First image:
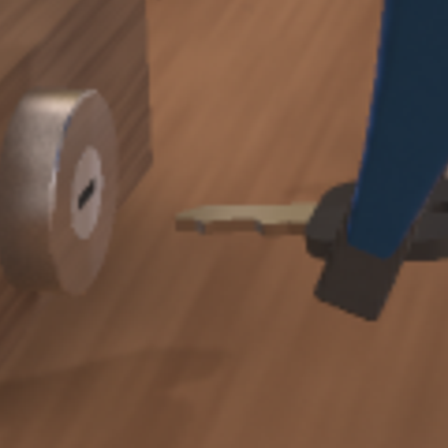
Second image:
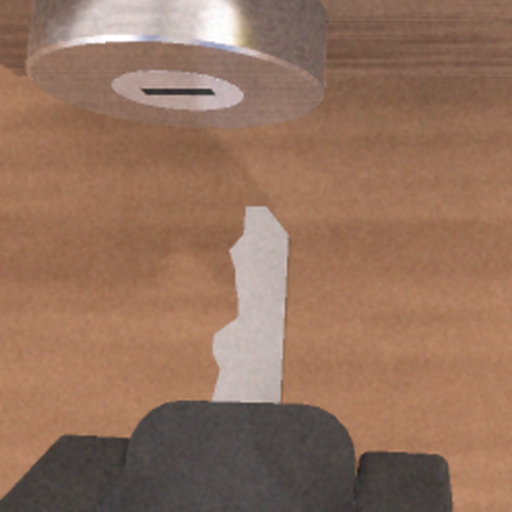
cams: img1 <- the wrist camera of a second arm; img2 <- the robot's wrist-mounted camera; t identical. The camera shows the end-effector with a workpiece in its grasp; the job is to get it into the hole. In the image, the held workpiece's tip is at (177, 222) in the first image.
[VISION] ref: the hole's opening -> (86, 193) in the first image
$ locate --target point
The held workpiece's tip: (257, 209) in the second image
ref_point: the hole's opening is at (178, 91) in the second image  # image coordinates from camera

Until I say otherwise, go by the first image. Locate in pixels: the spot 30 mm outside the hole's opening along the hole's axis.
(301, 215)

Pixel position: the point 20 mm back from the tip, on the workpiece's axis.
(318, 220)

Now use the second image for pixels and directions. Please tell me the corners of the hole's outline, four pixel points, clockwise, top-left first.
(139, 87), (211, 88), (216, 95), (146, 94)

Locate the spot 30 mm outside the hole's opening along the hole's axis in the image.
(153, 401)

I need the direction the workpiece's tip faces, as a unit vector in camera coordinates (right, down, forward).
[0.04, -0.94, 0.33]

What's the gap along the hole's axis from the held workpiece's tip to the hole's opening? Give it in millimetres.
10.6 mm

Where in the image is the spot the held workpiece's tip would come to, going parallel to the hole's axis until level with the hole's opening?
(263, 110)

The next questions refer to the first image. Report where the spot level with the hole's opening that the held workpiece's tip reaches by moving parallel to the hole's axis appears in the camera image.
(105, 215)

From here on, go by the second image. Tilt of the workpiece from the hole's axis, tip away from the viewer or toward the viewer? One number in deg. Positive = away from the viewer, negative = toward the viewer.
7

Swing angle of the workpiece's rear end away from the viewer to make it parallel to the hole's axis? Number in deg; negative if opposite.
7

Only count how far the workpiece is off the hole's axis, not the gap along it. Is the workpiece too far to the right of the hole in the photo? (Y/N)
Y

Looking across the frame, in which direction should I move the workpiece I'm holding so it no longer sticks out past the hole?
To the left.

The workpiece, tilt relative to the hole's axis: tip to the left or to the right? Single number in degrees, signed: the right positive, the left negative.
1

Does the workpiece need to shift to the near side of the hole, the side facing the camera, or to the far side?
near
